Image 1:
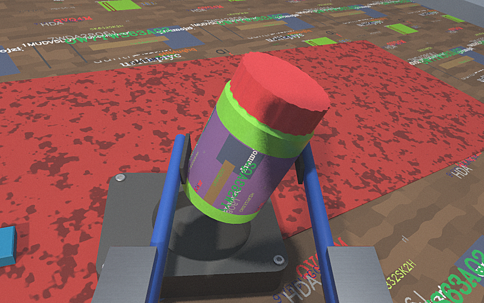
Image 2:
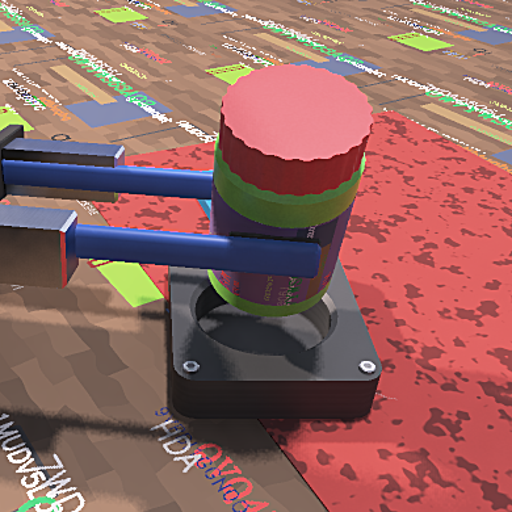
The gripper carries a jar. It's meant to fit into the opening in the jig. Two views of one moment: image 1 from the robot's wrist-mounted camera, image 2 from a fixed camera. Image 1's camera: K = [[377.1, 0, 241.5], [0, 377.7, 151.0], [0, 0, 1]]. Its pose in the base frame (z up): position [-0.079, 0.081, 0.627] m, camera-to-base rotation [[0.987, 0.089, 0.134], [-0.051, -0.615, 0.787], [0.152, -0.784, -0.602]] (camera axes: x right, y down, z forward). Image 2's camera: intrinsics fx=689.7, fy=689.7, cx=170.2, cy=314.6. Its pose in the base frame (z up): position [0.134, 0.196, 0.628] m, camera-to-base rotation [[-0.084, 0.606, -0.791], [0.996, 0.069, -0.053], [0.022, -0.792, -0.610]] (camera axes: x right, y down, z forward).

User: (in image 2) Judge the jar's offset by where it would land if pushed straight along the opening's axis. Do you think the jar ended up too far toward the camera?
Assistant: Yes

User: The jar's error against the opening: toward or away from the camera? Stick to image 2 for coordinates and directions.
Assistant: Toward

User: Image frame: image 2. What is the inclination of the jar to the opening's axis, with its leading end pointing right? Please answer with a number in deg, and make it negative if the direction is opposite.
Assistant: -2

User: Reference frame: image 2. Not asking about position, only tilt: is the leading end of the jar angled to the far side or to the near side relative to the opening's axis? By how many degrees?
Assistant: 17 deg to the far side

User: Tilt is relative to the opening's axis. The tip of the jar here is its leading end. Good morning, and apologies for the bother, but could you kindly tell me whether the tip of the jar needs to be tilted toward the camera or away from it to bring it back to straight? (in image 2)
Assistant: Toward
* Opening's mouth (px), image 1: [204, 218]
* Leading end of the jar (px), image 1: [220, 192]
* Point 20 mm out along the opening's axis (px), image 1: [208, 190]
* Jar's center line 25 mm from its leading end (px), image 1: [242, 155]
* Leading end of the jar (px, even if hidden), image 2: [268, 270]
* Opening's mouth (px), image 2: [263, 307]
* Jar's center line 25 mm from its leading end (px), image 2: [277, 219]
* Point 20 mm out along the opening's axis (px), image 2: [269, 261]
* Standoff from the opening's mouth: 2.00 cm
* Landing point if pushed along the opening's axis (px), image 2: [262, 317]
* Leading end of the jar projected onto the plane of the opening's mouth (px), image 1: [215, 219]
